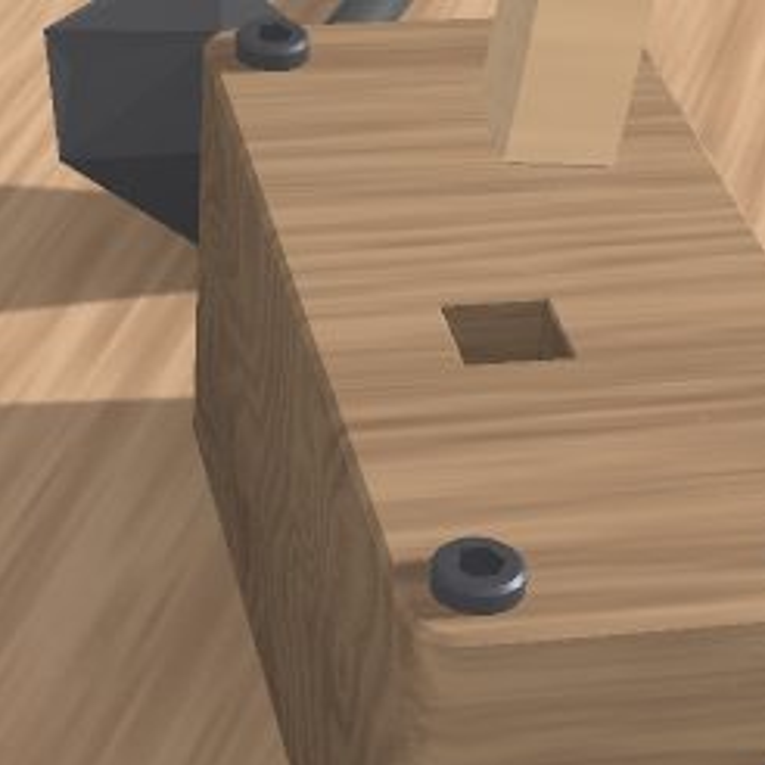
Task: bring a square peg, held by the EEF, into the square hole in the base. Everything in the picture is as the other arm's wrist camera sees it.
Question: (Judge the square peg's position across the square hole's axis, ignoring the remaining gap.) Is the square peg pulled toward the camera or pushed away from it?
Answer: pulled

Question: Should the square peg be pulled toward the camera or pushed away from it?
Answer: pushed

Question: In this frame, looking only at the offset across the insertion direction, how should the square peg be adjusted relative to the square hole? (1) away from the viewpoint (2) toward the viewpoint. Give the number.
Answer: 1

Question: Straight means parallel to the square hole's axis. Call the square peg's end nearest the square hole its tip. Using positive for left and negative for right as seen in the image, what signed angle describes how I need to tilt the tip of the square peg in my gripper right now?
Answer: -6°

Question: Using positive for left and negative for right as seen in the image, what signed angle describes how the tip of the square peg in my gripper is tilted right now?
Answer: 6°

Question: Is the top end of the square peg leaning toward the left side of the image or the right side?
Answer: Right side

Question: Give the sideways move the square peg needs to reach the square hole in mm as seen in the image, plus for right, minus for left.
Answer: -1 mm

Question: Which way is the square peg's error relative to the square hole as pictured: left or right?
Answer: Right

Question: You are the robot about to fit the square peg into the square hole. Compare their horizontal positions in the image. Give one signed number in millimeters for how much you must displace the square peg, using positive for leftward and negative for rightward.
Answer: +1 mm
